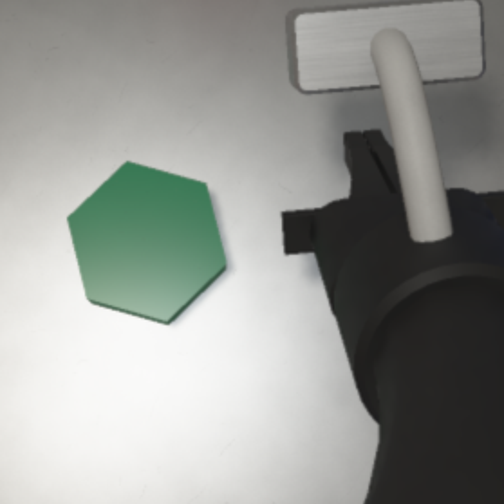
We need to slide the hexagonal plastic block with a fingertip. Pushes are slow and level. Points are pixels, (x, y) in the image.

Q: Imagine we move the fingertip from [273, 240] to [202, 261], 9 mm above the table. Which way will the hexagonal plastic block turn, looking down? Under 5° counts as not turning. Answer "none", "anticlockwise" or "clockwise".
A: clockwise
